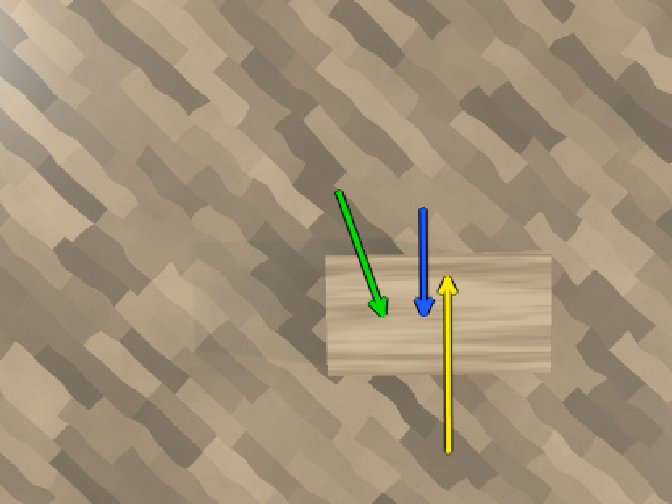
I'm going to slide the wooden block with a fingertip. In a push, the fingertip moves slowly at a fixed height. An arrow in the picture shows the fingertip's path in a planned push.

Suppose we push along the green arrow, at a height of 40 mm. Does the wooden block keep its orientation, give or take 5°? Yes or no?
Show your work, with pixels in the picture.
The push goes from (338, 192) to (382, 313).
In the picture, it goes mostly down.
The center of mass is at (429, 315). Projected to the push's height, it's at (434, 314).
The push's line passes left of the center of mass.
Pushing down, left of the center of mass, turns it counterclockwise.
Answer: No
